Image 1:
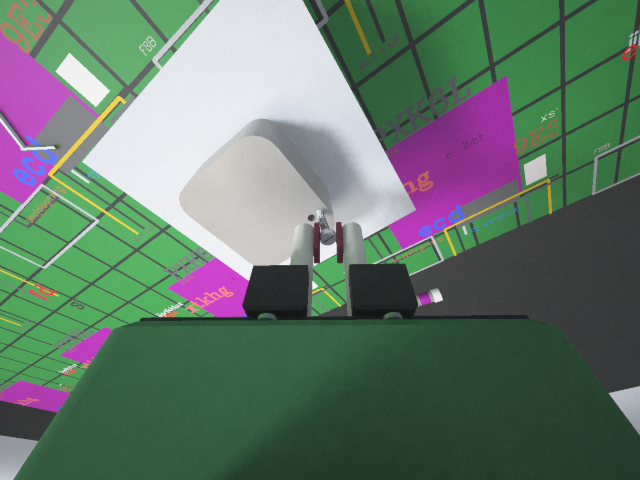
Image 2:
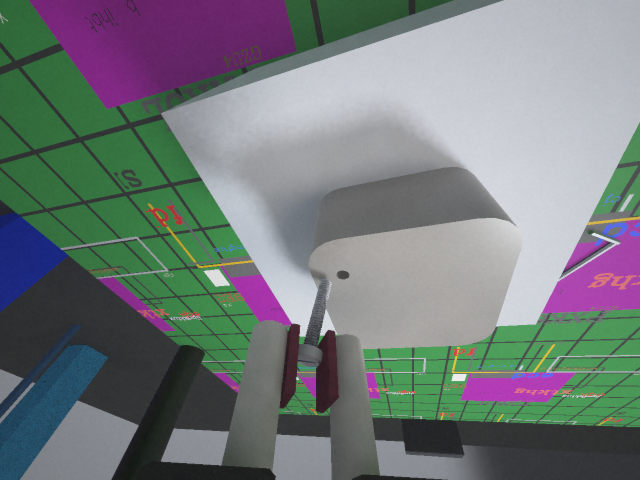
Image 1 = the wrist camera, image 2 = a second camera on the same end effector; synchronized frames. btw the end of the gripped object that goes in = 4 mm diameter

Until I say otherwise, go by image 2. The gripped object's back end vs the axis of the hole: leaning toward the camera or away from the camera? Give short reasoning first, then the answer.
Tip at (326, 282)
20 mm back along its center line: (311, 341)
If it were straight, that would be at (320, 340)
The difference has a component of 2.0 px away from the camera
At about 1.79 px/mm, that's 2.0 / 1.79 = 1.1 mm
Its back end leans asin(1.1 / 20) = 3° that way, so its tip points toward the camera
So: Away
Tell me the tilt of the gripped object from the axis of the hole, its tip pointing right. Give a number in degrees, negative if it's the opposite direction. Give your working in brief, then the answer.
Tip at (326, 282)
20 mm back along its center line: (311, 341)
If it were straight, that would be at (320, 340)
The difference has a component of 9.5 px left
At about 3.69 px/mm, that's 9.5 / 3.69 = 2.6 mm
Its back end leans asin(2.6 / 20) = 7° that way, so its tip points right
So: +7
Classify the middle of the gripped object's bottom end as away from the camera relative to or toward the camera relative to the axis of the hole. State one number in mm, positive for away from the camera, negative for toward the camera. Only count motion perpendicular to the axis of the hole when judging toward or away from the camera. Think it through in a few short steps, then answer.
Image 2: tip at (326, 282), hole at (342, 275)
Image 1: tip at (319, 212), hole at (311, 218)
Let g be the gap along the axis, d the offset away from image 2's camera, and s the offset to the right in image 2
s ≈ -5.4 mm
In image 2 it looks 2.6 mm out along the axis: 0.75 g + 0.66 d + 0.03 s = 2.6
In image 1 it looks -2.5 mm out along the axis: 0.56 g - 0.79 d + 0.26 s = -2.5
Solving: g = 1.5 mm, d = 2.5 mm
So: +2.5
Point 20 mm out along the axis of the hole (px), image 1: (313, 241)
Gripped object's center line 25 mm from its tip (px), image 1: (328, 238)
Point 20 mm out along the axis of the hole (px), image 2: (341, 332)
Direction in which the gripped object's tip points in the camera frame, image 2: [0.22, -0.68, 0.70]
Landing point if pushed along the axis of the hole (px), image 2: (326, 278)
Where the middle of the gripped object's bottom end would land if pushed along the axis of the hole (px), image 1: (319, 211)
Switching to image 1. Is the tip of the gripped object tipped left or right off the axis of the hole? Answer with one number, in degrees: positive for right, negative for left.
-6
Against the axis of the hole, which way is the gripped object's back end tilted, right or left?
Right
